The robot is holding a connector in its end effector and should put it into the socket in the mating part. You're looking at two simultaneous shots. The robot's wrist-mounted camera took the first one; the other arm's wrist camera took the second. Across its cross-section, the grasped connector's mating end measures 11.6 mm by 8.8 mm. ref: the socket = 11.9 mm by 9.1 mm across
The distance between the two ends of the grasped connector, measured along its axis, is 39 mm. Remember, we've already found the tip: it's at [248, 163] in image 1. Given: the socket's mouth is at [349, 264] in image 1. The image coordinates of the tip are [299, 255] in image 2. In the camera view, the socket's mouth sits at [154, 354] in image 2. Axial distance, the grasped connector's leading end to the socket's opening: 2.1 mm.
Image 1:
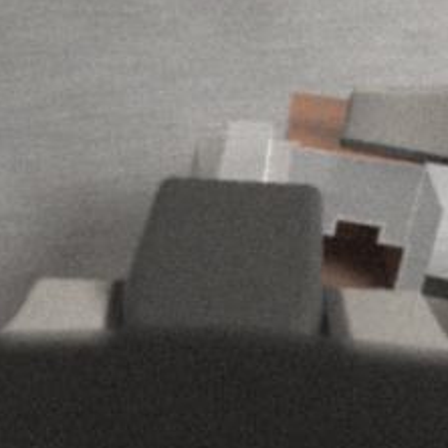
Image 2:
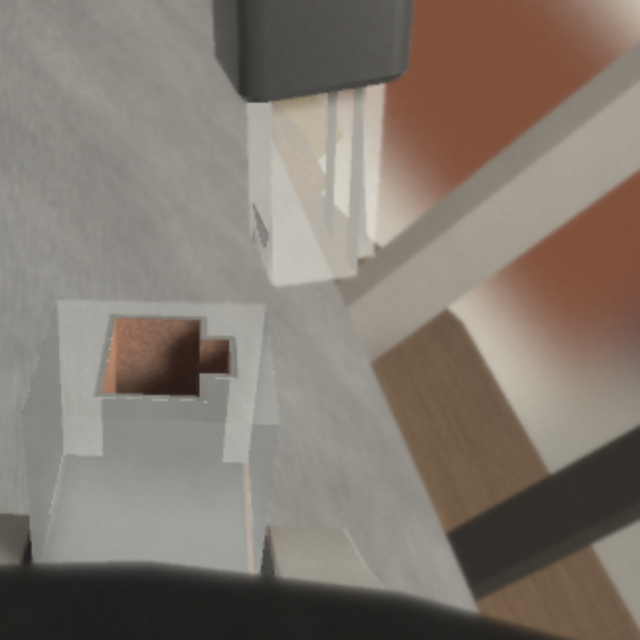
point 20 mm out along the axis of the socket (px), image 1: [358, 348]
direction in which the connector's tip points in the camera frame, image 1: [0.20, -0.51, 0.84]
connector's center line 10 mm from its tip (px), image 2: [301, 136]
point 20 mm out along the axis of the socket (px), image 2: [163, 73]
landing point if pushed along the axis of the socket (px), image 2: [296, 278]
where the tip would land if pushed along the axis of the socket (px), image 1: [249, 157]
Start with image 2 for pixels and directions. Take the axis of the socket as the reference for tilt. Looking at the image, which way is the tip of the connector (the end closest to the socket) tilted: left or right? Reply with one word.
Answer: right
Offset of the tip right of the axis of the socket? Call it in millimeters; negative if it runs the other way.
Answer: 11
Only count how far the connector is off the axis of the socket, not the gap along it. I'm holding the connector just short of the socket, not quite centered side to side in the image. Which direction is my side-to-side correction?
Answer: Leftward.
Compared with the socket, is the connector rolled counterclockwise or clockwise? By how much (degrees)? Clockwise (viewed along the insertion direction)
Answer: 7° counterclockwise
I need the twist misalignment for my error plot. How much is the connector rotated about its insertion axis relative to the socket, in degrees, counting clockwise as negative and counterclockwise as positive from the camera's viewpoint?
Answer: 7°
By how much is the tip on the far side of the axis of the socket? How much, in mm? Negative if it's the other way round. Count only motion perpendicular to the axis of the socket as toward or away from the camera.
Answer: 15
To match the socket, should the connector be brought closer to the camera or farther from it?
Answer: Closer
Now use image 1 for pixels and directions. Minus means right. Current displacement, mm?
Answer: 12 mm
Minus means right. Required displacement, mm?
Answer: -12 mm
